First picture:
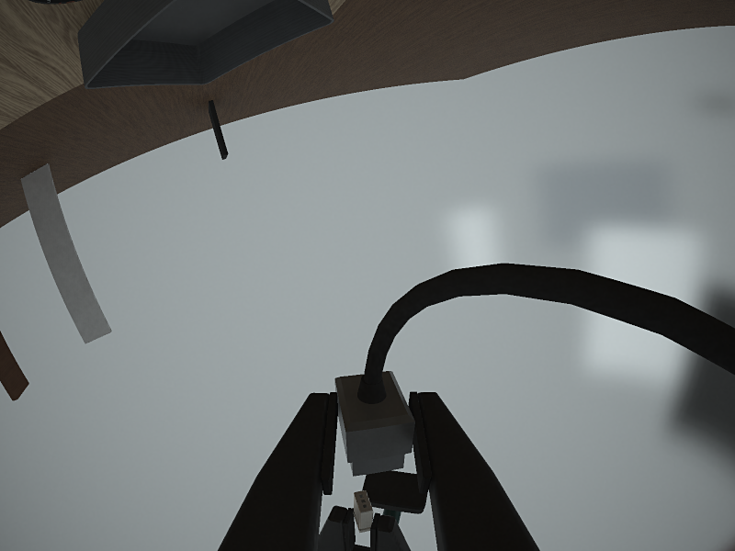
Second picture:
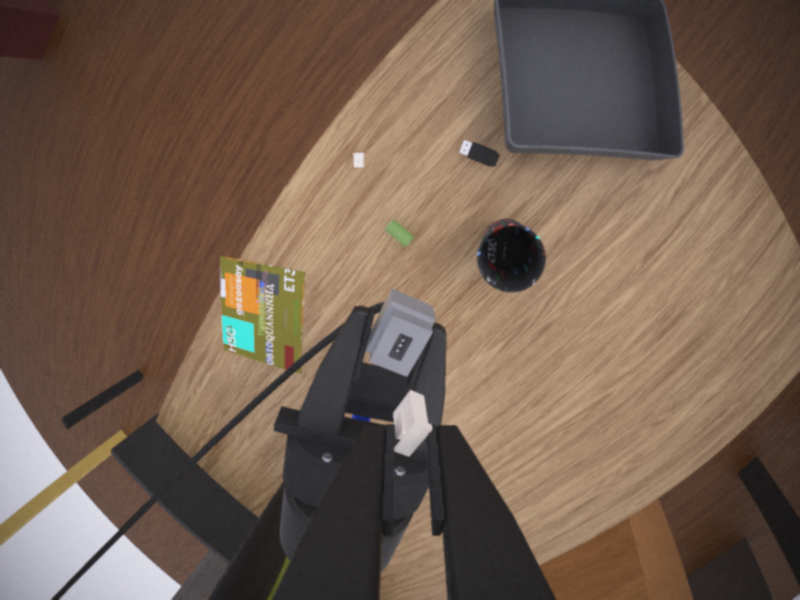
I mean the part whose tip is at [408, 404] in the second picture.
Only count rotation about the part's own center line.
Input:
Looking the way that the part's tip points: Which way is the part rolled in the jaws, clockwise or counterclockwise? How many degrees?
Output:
clockwise, 30°
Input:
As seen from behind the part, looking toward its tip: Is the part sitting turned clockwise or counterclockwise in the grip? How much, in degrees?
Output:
clockwise, 30°
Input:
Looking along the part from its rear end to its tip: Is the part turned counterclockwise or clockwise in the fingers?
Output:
clockwise
